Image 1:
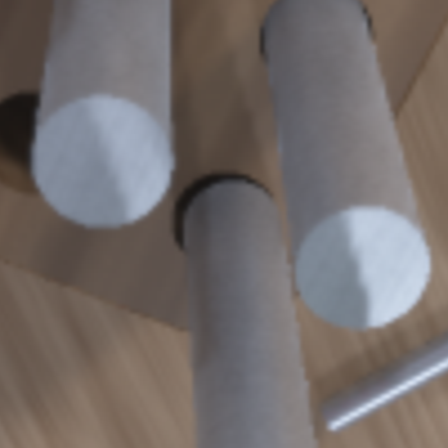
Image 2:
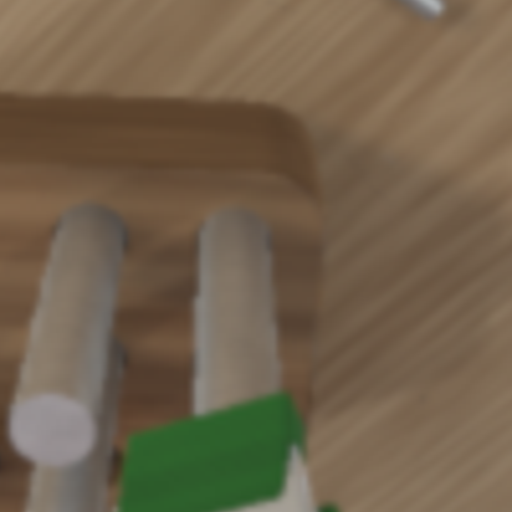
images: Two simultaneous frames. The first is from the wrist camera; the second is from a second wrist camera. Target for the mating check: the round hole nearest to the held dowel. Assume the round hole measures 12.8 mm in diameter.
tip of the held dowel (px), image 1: (232, 226)
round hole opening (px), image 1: (224, 221)
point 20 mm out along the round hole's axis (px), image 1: (230, 300)
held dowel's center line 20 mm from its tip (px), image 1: (240, 307)
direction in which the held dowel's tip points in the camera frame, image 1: [-0.02, -0.59, 0.81]
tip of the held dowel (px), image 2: (234, 237)
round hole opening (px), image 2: (233, 242)
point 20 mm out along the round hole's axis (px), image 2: (234, 300)
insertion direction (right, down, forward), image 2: [0.05, -0.55, 0.83]
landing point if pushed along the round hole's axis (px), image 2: (234, 237)
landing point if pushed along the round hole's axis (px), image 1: (232, 225)
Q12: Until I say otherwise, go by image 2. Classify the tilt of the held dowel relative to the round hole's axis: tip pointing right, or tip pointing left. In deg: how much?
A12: 0 degrees
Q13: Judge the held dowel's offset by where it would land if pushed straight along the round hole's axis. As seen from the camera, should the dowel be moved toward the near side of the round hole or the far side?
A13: far
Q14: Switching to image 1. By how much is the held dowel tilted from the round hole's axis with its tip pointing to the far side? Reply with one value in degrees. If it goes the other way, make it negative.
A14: -1
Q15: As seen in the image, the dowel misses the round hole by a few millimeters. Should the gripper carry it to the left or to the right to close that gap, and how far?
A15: To the left, 0.9 mm
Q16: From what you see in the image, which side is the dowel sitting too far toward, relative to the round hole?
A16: The right
